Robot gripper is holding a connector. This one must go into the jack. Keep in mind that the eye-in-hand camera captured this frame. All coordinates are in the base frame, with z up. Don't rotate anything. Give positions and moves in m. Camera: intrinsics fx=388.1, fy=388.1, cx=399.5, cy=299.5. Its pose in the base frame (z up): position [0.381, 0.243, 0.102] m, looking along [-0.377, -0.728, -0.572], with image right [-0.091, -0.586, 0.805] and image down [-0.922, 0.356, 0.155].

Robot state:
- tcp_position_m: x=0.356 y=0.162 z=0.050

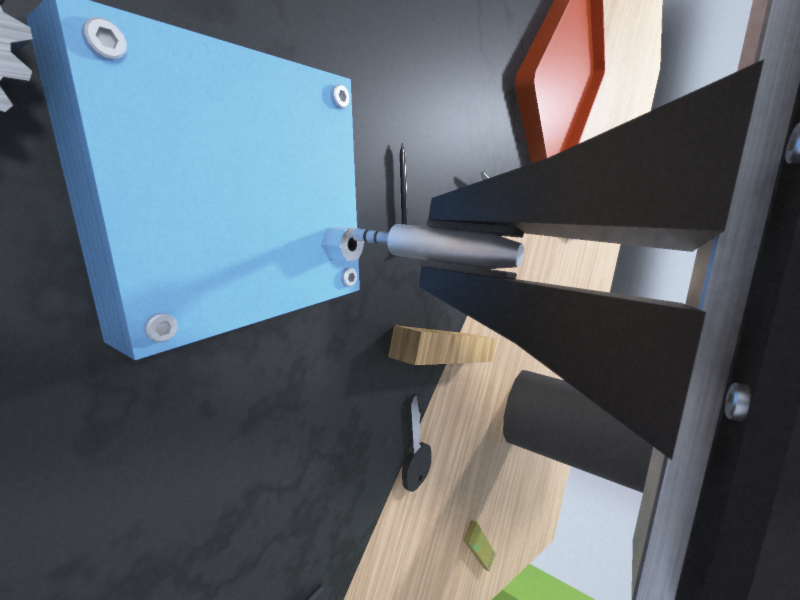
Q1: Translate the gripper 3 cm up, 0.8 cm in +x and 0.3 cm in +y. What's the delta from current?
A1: x=0.008 y=0.003 z=0.030

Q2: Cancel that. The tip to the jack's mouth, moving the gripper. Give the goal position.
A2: x=0.353 y=0.162 z=0.048
